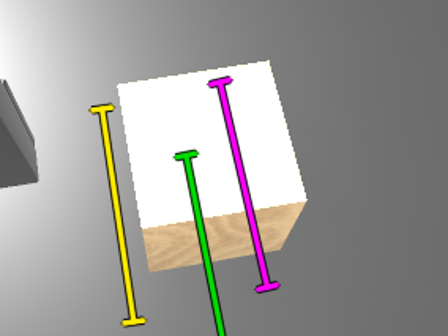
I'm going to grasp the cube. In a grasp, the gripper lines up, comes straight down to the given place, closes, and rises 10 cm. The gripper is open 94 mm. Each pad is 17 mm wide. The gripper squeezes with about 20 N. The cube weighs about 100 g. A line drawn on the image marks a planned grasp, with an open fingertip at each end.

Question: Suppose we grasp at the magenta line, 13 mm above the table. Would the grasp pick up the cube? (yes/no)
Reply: yes
